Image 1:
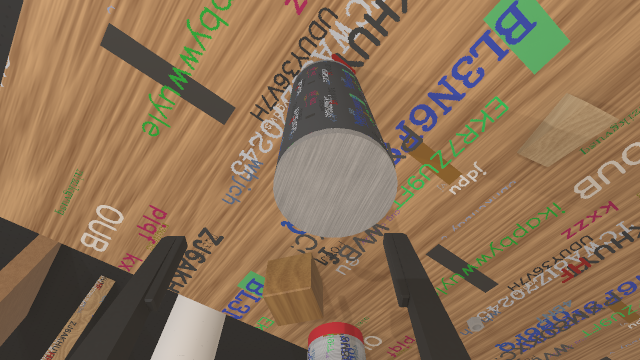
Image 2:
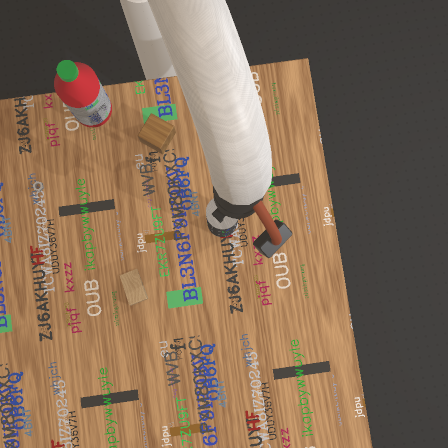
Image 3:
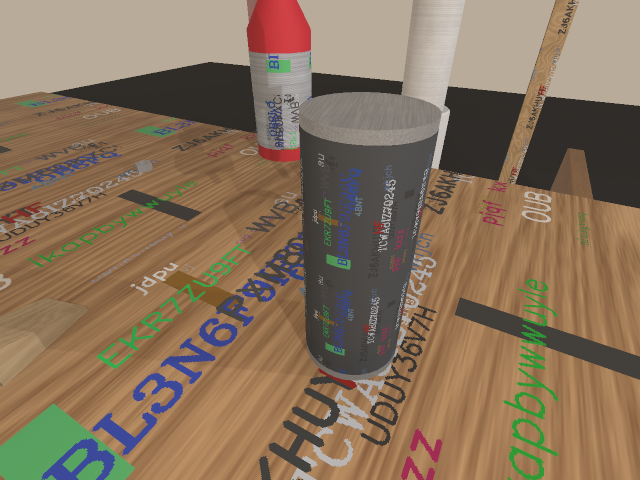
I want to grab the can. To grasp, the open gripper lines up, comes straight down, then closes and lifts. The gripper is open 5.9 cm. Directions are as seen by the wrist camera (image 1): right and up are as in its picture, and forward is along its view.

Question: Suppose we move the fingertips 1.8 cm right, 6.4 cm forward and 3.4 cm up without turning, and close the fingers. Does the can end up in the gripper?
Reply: Yes.

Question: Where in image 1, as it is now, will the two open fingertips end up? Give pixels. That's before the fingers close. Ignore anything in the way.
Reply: (275, 148) and (394, 146)

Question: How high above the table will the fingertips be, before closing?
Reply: 10.4 cm

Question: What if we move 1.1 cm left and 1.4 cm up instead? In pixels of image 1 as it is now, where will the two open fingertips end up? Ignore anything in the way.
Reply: (150, 193) and (346, 190)

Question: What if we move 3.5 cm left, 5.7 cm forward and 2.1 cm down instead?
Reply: (162, 261) and (286, 259)

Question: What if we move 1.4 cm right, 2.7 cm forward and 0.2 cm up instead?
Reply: (252, 222) and (405, 220)

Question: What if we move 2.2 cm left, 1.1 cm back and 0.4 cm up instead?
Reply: (88, 233) and (309, 230)
